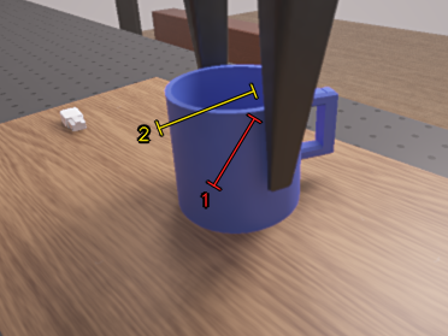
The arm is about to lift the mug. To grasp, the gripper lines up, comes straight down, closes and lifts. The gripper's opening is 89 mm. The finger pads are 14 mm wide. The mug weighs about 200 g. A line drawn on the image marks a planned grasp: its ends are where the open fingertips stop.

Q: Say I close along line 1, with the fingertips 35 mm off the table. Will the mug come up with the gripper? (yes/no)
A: yes
